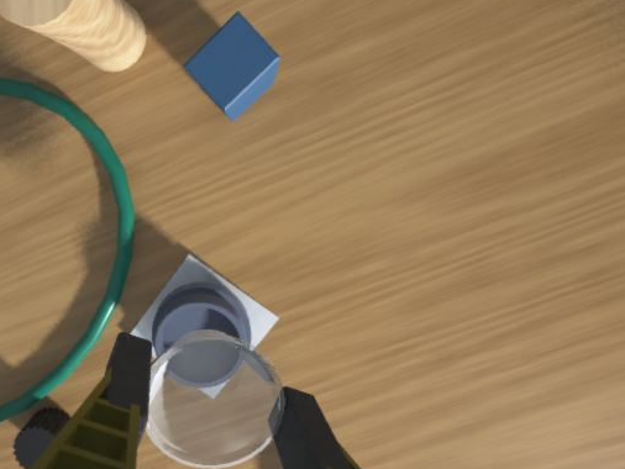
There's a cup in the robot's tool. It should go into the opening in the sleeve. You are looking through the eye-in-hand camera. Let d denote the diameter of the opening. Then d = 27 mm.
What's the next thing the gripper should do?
Tilt the cup's rear end 5° to the left, pivoting on its leading end. Move the cup 0.0022 m to the left and 0.0046 m further from the camera. Then slide it straight in.
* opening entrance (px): (200, 345)
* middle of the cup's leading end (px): (205, 367)
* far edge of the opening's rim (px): (197, 383)
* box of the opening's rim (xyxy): [160, 307, 240, 383]
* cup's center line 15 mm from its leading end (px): (209, 391)
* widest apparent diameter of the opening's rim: 81 px
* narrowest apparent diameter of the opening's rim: 75 px
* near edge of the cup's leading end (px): (208, 329)
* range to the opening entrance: 20.0 cm
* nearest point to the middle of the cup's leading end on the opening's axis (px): (197, 381)
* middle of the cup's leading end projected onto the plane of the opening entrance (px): (207, 333)
